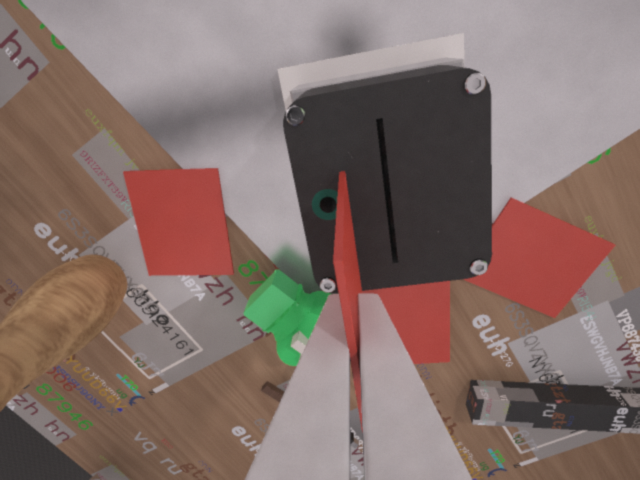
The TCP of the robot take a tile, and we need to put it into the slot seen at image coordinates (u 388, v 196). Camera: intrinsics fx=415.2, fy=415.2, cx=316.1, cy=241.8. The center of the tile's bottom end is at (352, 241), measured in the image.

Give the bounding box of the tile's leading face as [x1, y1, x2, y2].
[339, 172, 363, 300]
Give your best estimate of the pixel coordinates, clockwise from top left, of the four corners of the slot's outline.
(375, 119), (382, 118), (398, 262), (392, 263)
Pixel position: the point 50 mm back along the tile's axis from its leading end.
(353, 314)
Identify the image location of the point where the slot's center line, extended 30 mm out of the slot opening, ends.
(396, 226)
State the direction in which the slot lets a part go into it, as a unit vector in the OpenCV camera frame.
[0.07, -0.42, 0.91]
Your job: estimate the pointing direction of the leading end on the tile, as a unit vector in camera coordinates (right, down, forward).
[0.07, -0.43, 0.90]
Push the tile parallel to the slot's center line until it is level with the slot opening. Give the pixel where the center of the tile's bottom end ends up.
(352, 240)
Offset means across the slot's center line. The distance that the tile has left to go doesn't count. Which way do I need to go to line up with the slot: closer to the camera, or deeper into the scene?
Closer to the camera.
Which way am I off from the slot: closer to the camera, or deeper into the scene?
Deeper into the scene.
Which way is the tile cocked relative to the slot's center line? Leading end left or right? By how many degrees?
0°
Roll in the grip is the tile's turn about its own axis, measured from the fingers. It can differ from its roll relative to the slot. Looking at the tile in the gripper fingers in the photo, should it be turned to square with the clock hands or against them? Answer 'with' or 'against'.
with
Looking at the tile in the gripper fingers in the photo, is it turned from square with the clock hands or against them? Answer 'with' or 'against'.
against
